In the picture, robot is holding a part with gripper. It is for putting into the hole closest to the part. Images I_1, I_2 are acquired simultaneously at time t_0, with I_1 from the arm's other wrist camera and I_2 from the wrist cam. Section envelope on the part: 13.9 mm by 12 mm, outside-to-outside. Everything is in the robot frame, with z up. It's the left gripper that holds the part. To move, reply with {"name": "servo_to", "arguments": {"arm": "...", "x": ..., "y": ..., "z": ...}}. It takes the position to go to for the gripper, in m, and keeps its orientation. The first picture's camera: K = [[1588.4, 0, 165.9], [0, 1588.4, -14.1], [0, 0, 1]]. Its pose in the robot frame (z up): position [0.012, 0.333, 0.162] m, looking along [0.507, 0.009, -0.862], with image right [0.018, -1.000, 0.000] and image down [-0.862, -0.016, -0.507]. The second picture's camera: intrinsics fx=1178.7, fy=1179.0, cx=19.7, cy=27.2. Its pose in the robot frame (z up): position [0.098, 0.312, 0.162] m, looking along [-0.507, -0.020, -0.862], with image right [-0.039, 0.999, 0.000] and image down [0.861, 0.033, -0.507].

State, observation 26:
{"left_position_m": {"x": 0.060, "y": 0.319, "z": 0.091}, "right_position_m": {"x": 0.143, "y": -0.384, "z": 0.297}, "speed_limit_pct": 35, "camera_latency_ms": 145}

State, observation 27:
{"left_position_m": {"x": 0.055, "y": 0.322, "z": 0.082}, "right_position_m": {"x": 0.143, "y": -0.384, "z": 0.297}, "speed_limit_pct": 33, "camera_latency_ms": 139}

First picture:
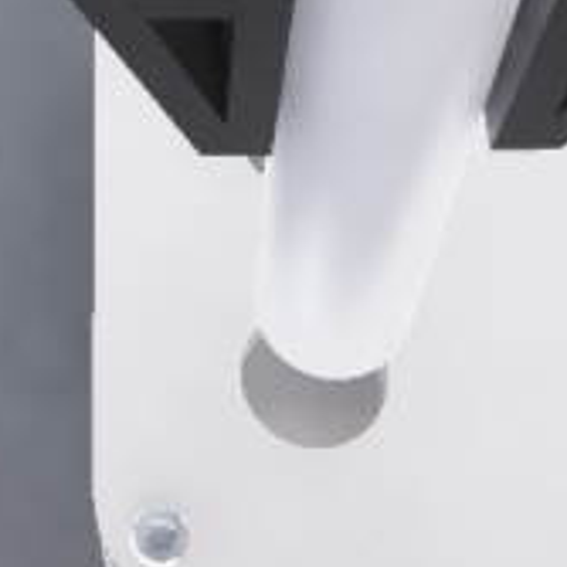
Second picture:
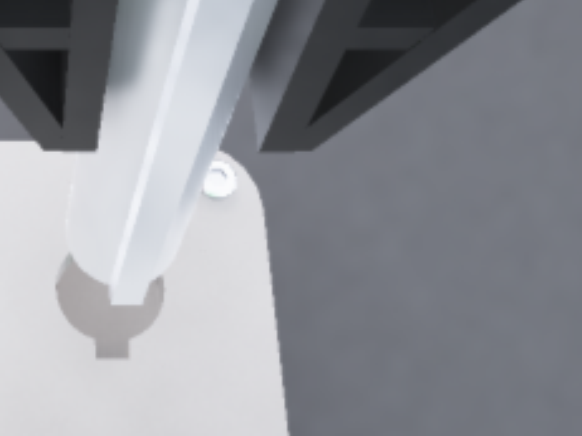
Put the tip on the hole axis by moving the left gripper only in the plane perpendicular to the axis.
{"name": "servo_to", "arguments": {"arm": "left", "x": 0.055, "y": 0.322, "z": 0.082}}
